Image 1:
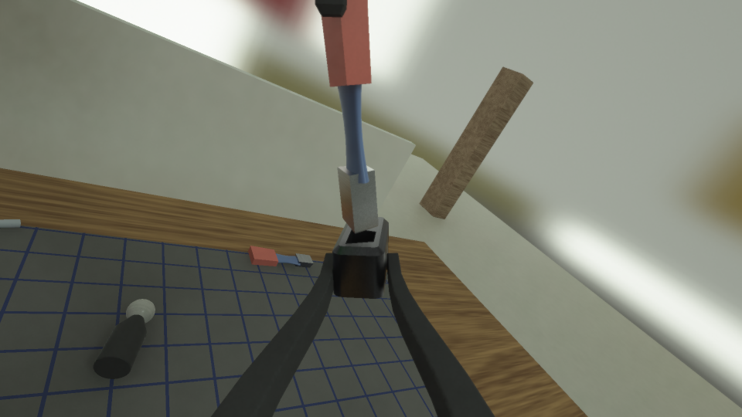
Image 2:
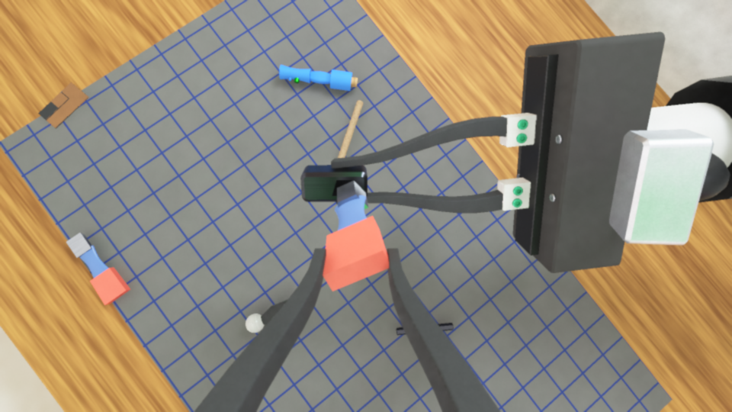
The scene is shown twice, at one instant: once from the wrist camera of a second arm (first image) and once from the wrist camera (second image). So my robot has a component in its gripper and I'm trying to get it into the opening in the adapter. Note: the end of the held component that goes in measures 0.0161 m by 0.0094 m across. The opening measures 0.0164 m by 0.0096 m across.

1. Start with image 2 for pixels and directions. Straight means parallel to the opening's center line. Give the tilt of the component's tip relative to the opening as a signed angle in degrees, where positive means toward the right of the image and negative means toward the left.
-3°
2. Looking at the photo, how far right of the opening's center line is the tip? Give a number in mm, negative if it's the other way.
+1.7
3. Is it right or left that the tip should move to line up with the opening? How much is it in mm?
1.7 mm left
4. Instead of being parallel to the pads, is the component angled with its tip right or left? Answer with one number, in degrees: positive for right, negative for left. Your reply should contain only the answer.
-5
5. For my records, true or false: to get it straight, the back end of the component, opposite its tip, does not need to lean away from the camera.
True
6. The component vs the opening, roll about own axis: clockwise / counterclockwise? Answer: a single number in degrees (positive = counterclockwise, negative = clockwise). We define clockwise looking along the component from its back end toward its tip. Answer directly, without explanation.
+24
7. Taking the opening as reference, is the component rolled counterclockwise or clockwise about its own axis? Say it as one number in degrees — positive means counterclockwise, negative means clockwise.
+24
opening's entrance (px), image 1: (361, 236)
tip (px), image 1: (361, 223)
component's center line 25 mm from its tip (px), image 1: (355, 154)
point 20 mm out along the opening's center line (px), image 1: (361, 182)
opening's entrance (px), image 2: (345, 188)
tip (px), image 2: (348, 191)
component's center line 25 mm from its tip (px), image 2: (350, 210)
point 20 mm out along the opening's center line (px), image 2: (345, 200)
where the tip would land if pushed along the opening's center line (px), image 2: (349, 188)
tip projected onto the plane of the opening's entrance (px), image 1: (361, 237)
